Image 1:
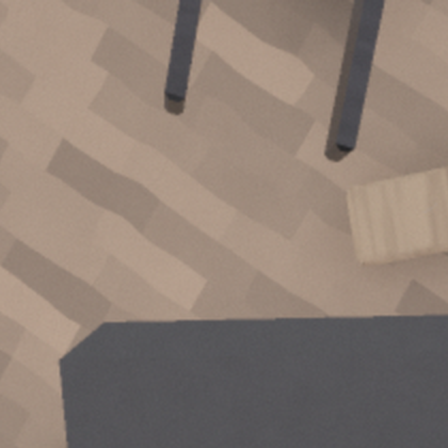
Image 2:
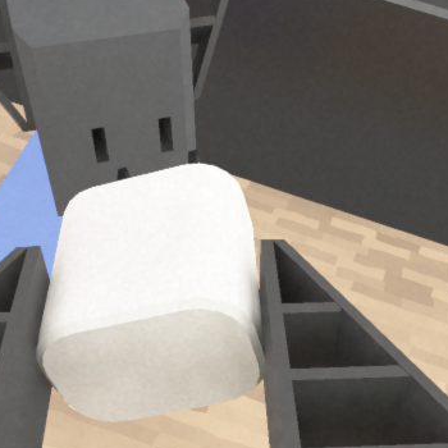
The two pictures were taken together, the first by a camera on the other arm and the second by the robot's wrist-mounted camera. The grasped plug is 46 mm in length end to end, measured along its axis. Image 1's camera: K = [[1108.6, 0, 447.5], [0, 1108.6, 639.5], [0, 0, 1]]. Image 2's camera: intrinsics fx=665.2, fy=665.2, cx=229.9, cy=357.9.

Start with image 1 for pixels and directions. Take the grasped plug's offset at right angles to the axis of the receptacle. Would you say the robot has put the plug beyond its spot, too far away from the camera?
No
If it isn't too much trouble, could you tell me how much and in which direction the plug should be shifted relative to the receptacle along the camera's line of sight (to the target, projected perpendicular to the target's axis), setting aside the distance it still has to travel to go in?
1.1 mm away from the camera
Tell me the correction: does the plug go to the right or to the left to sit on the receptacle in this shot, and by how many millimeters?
To the right, 2.7 millimeters
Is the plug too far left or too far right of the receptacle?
left
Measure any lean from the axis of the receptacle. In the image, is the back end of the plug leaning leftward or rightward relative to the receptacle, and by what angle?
Rightward, 14°
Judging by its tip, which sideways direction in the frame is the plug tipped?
Left
